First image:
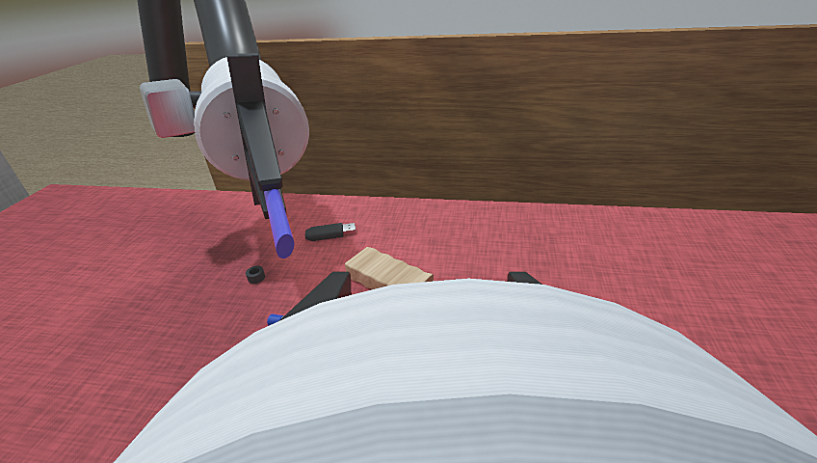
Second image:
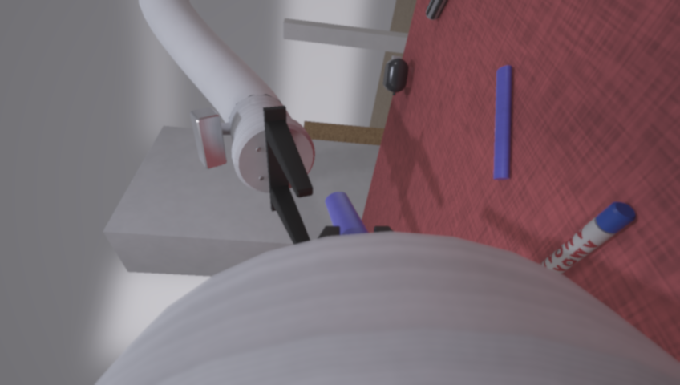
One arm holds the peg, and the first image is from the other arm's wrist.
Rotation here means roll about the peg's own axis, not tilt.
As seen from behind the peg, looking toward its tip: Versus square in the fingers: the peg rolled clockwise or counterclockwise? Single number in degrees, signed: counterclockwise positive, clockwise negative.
17

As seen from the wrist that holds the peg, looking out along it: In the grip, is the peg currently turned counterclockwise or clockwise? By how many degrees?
counterclockwise, 17 deg
